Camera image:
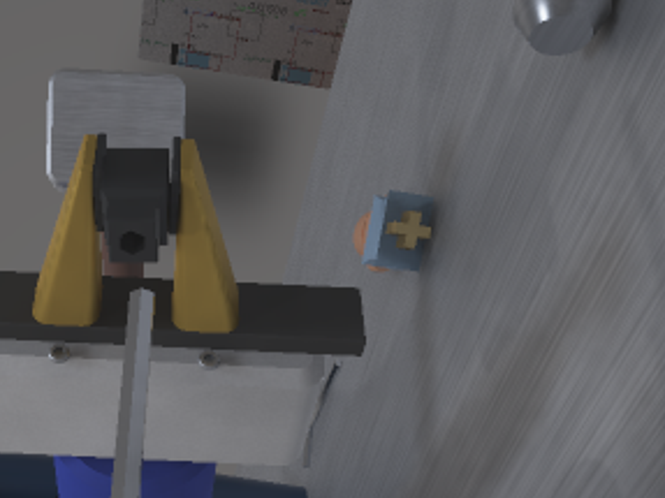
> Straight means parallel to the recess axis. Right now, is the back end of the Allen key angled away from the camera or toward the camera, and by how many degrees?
Away from the camera, 10 degrees
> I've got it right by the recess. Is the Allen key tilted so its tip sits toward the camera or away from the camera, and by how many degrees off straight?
Tip toward the camera, 10°
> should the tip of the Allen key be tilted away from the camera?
yes
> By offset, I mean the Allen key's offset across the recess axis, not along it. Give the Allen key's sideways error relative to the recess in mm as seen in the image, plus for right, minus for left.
+3 mm
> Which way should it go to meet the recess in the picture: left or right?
Left
